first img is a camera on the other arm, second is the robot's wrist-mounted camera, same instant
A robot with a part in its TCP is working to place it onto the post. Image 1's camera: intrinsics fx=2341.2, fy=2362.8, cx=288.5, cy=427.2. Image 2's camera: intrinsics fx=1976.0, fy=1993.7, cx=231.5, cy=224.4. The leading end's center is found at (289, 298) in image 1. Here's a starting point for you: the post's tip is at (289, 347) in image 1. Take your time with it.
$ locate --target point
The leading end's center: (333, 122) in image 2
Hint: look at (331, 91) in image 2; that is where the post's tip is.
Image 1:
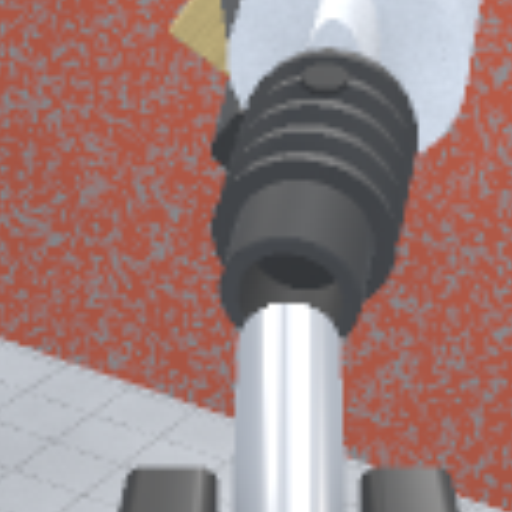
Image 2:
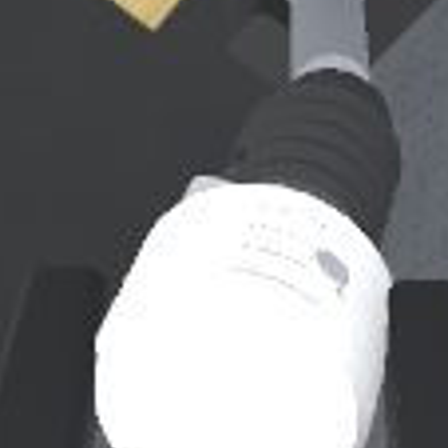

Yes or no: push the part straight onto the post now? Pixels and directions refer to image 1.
No. Swing the part's back end 9° to the left and 7° further from the camera, pivoting on its leading end. Then guide it straight on.
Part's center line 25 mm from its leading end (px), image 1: (325, 155)
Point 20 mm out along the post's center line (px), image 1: (289, 243)
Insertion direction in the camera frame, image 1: [0.00, 0.55, -0.83]
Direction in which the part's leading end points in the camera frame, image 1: [-0.15, 0.64, -0.75]
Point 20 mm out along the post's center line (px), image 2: (335, 159)
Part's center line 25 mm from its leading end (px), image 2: (295, 222)
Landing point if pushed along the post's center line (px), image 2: (331, 92)
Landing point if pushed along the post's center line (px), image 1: (289, 347)

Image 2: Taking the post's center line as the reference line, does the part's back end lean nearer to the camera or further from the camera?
Further
